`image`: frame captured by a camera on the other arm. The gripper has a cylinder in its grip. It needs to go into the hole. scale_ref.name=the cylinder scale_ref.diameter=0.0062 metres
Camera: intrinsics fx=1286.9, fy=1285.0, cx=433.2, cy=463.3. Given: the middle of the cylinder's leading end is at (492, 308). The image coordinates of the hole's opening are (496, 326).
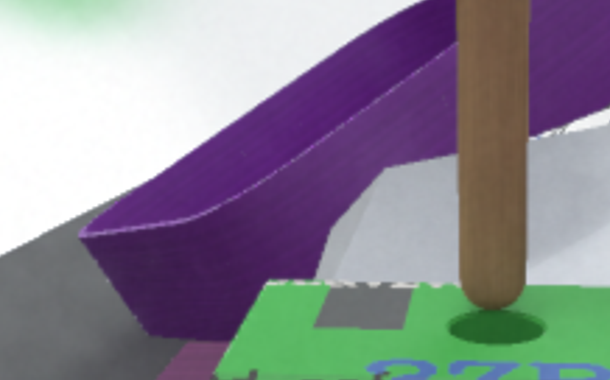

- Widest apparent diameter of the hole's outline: 94 px
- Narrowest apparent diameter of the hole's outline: 32 px
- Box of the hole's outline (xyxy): [449, 311, 543, 343]
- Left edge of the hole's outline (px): (449, 326)
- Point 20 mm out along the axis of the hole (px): (501, 97)
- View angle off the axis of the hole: 70°
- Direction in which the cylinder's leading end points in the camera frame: [0.02, 0.93, 0.38]
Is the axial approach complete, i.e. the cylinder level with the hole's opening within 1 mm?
Yes
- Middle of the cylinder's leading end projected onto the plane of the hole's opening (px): (492, 310)
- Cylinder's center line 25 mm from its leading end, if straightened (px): (497, 25)
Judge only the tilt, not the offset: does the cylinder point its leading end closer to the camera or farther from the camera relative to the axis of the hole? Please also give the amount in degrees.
Closer, 4°
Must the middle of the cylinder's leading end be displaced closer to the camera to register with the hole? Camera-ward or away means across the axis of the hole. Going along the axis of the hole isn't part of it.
Yes
